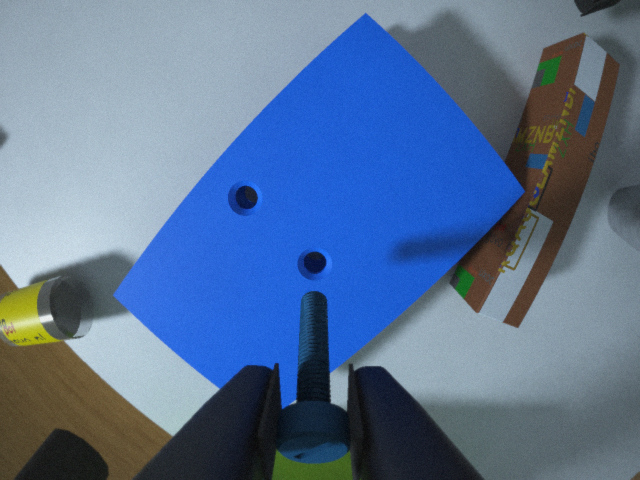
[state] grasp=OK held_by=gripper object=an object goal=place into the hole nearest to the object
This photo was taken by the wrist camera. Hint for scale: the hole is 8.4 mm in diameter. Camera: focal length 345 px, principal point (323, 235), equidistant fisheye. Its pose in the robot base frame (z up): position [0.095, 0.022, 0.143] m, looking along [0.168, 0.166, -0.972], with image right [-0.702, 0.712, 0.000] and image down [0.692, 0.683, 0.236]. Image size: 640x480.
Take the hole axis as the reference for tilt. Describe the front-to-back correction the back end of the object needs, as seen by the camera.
Leaning toward the camera
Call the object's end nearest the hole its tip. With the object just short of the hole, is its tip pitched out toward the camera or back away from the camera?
Out toward the camera
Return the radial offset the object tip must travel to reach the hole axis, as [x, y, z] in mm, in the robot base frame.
[-3.3, -3.6, 0.0]
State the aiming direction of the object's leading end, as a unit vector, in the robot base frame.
[-0.18, -0.20, -0.96]
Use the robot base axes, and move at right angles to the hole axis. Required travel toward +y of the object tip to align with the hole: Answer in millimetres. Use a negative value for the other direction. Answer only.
-3.6
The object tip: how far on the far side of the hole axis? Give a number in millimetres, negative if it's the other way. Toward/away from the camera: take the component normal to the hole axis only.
4.8
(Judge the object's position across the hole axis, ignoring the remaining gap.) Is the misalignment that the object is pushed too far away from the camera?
Yes
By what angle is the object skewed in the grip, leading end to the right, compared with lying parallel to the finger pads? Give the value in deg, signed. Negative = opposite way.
-1
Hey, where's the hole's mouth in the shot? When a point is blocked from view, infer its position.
(314, 264)
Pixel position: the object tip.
(314, 300)
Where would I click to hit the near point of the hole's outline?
(315, 252)
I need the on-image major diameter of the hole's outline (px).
24 px
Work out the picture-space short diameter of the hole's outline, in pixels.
23 px
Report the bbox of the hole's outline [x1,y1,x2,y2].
[302, 252, 326, 275]
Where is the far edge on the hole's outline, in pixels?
(314, 275)
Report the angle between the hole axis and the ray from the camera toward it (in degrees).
18°
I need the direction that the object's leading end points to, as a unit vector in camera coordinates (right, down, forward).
[-0.02, -0.49, 0.87]
